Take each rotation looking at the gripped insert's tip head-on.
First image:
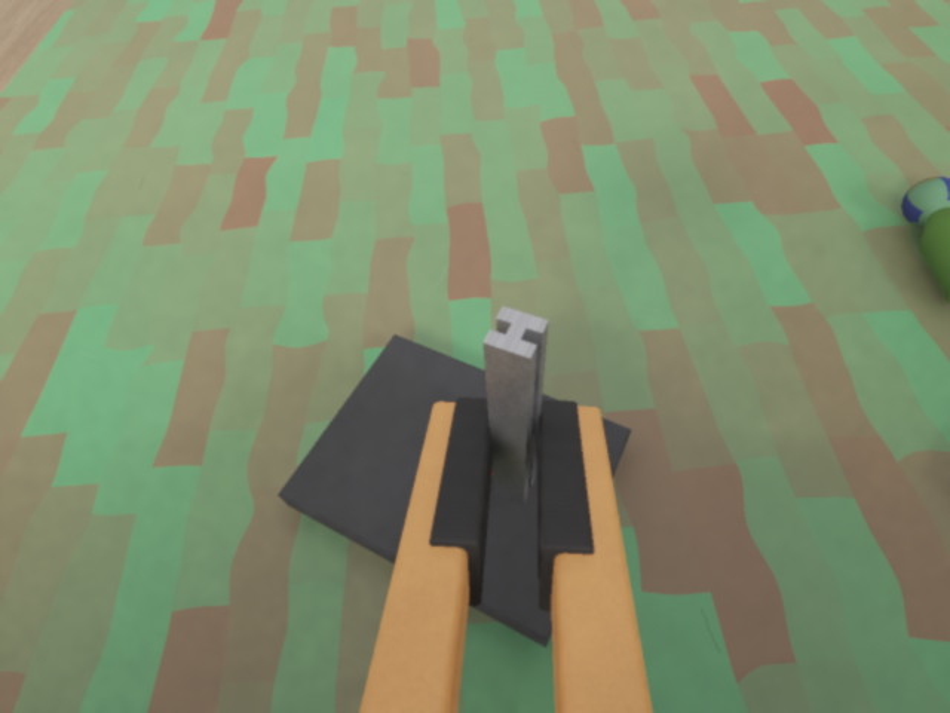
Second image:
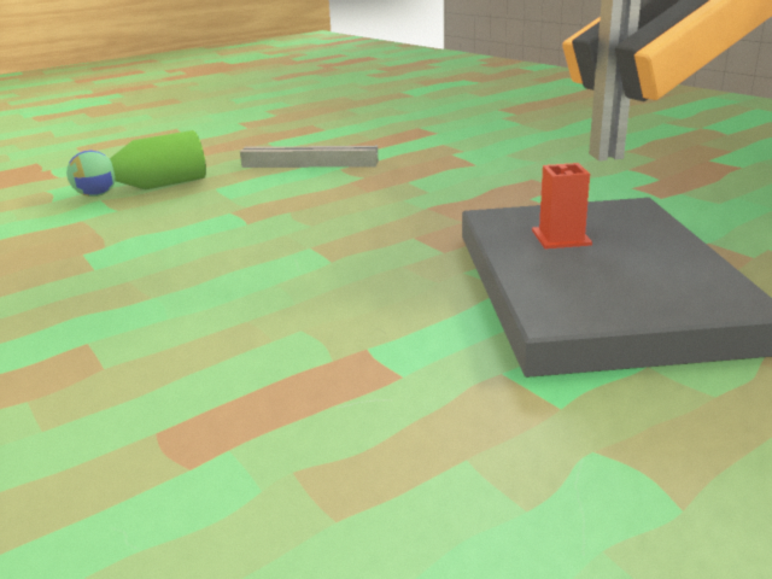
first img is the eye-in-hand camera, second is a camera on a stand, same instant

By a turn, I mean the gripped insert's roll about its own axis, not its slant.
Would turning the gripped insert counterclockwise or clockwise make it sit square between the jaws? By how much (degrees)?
clockwise, 21°
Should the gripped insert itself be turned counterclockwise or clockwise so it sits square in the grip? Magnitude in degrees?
clockwise, 21°
